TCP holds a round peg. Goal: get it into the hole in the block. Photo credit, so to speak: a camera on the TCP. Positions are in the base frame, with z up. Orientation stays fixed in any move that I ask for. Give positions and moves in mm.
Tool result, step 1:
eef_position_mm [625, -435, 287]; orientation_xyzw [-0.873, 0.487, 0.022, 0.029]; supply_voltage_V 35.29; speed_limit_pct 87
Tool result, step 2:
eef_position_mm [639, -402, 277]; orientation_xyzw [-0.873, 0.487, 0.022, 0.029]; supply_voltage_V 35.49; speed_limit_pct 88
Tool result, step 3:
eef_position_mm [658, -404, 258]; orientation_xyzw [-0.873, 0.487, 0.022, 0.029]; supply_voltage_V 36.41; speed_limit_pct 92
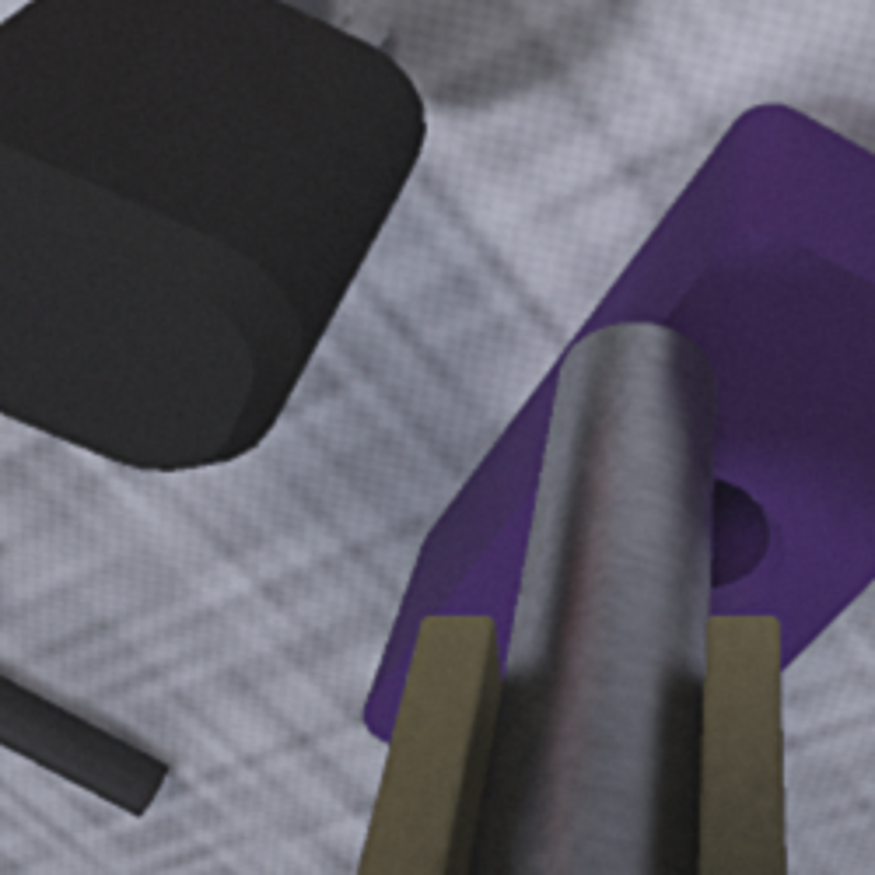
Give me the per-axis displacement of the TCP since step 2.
[19, -2, -19]
